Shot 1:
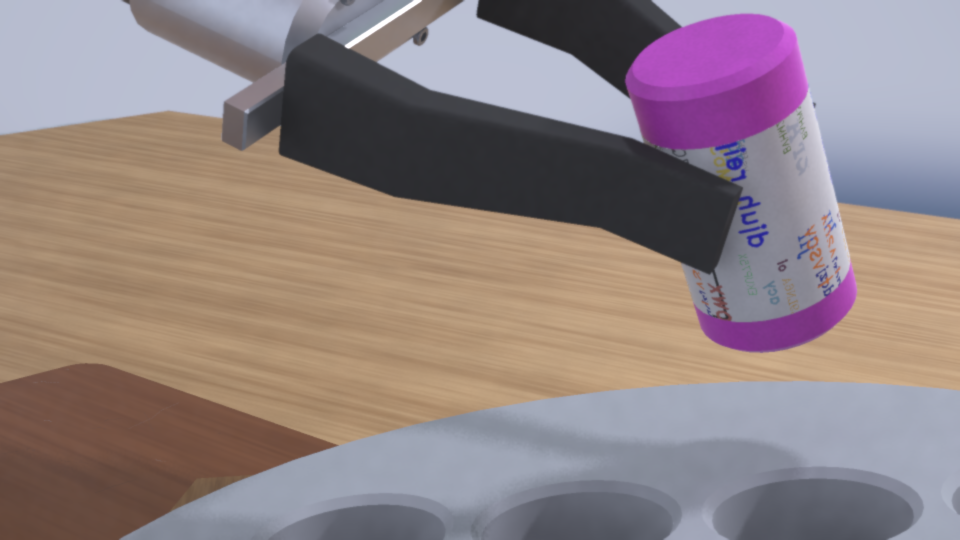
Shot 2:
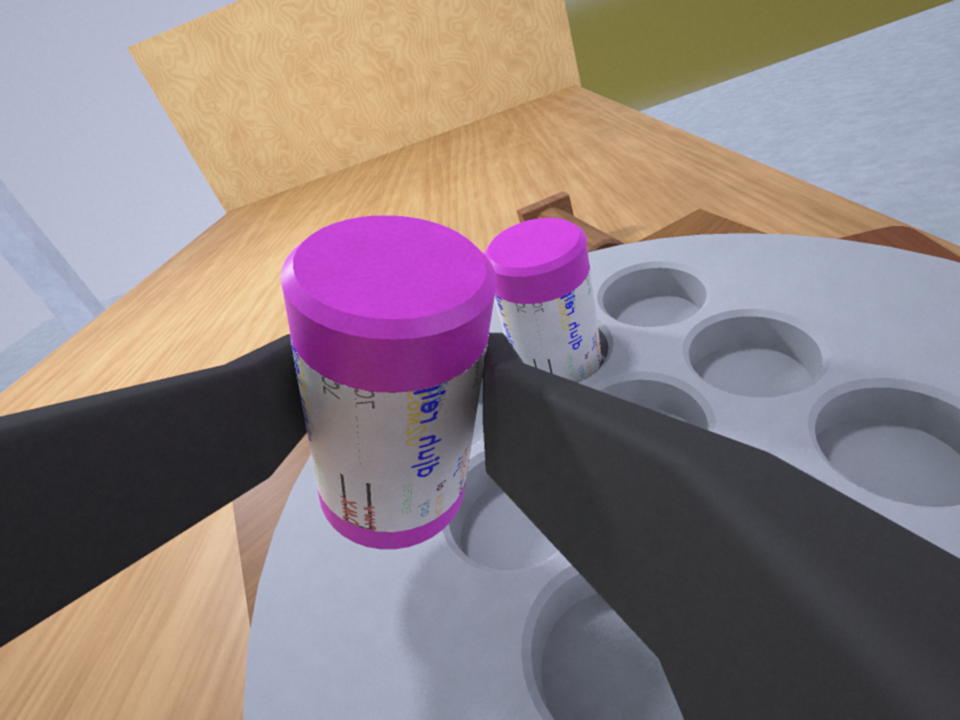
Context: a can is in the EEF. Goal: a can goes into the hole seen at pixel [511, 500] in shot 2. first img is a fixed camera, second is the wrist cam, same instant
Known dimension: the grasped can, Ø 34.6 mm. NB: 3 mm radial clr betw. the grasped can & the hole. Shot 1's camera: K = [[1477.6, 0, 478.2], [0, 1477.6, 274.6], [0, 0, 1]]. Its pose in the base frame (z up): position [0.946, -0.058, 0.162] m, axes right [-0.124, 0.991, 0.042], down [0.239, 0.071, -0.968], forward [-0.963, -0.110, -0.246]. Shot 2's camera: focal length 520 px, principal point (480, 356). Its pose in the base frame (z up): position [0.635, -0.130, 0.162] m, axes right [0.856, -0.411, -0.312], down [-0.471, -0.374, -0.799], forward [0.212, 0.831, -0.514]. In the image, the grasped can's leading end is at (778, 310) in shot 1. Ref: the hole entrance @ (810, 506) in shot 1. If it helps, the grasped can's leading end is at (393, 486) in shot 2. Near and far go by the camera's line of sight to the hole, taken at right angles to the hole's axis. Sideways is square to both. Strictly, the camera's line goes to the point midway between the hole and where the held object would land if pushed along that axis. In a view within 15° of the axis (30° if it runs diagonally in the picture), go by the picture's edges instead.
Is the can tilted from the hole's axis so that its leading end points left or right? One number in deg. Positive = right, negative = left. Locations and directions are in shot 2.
-18.3
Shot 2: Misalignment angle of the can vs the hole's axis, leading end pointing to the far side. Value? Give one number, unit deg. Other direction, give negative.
+9.3
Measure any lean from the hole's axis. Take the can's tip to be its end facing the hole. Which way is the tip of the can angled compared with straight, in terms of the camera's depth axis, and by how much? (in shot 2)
Away from the camera, 9.3°
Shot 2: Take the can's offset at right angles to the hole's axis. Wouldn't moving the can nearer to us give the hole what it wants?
No
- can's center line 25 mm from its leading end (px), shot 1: (752, 214)
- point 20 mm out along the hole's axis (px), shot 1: (804, 414)
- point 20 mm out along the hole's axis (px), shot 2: (496, 460)
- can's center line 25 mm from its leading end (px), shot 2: (393, 418)
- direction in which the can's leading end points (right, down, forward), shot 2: [-0.11, 0.74, 0.67]
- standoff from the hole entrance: 34.9 mm
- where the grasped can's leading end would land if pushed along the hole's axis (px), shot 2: (436, 556)
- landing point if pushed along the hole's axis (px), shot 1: (789, 460)
